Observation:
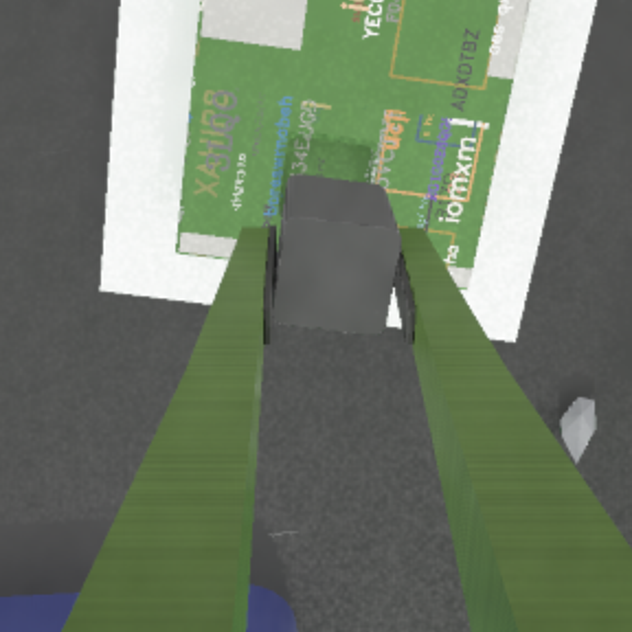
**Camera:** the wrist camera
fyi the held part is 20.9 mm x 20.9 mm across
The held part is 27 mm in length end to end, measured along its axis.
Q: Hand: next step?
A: It's lined up and straight, so guide it straight in.
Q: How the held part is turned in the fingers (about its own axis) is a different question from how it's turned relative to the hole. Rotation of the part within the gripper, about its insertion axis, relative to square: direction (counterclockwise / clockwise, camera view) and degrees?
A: clockwise, 8°
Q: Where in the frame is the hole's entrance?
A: (326, 185)
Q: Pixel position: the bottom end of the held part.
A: (330, 226)
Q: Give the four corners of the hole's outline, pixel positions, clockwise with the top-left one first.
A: (288, 137), (376, 149), (362, 232), (276, 221)
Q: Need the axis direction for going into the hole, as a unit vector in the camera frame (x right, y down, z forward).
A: [0.00, -0.29, 0.96]
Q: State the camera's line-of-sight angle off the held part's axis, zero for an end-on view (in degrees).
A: 20°
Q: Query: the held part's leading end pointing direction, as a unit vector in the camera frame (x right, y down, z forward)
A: [0.00, -0.29, 0.96]
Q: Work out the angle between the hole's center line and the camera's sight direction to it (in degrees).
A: 17°
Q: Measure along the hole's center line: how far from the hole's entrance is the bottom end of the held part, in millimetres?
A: 29.7 mm
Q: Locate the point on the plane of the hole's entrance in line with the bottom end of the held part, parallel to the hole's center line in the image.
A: (326, 184)
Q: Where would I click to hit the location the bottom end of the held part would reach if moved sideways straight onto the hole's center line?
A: (330, 227)
